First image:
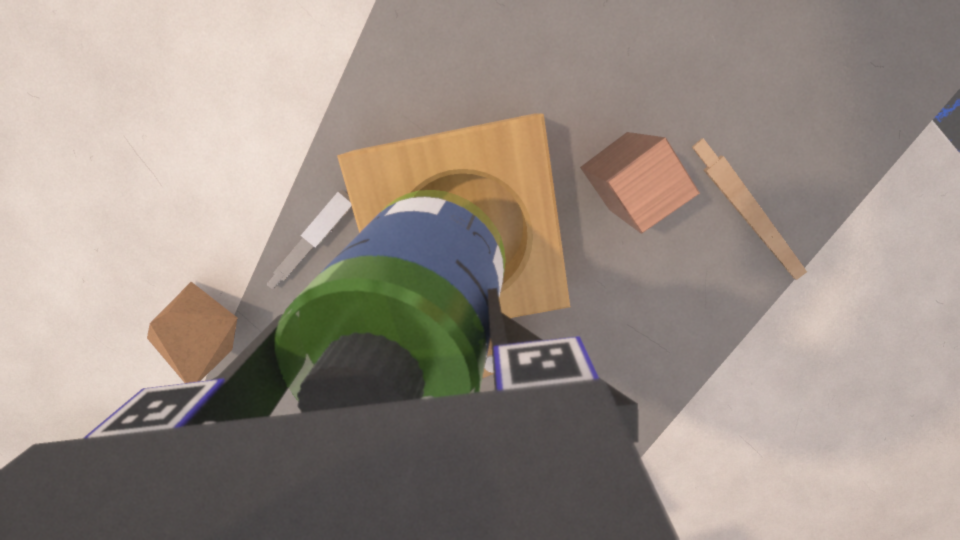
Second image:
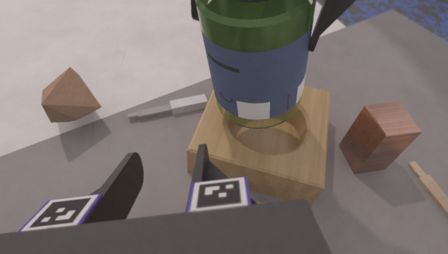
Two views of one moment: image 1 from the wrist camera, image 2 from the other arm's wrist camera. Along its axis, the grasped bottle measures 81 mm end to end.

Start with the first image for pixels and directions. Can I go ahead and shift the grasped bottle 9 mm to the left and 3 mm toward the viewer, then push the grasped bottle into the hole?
Not yet. That move goes the wrong way. Tilt the grasped bottle's rear end 7° to the right and 9° toward the viewer, pivoting on its leading end. Shift the grasped bottle 9 mm to the right and 3 mm toward the viewer. Then guide it straight in.
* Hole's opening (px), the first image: [463, 239]
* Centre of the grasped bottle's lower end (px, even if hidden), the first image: [437, 255]
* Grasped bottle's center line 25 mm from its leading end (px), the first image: [420, 287]
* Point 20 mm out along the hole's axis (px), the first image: [462, 253]
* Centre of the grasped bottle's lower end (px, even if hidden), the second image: [258, 96]
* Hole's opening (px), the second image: [267, 118]
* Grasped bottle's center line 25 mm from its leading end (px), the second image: [257, 65]
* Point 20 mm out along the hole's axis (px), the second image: [274, 97]
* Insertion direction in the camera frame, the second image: [-0.09, 0.62, 0.78]
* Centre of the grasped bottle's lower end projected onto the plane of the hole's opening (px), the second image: [253, 114]
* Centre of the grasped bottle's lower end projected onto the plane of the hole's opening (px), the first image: [440, 242]
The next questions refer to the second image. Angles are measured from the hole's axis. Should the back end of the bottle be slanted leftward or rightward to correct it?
It should be slanted rightward.
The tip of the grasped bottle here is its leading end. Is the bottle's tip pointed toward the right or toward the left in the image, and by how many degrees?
Toward the right, 10°
